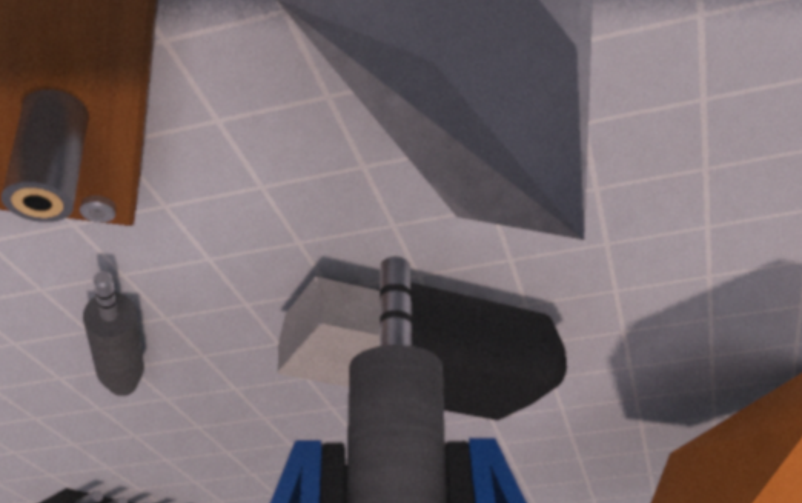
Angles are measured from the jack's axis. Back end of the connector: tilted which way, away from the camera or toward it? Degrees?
Toward the camera, 1.6°
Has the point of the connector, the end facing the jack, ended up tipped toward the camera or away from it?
Away from it
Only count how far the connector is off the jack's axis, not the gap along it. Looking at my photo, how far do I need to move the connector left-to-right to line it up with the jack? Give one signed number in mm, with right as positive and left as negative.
-43.4 mm
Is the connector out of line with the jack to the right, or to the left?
right
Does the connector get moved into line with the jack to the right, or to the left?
left
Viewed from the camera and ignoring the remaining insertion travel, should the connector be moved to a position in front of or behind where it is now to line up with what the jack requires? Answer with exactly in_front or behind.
behind
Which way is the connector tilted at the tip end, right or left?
Right
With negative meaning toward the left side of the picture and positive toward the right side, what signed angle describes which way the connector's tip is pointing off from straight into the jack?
+1.6°
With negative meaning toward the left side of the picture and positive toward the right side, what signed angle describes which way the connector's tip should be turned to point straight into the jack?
-1.6°
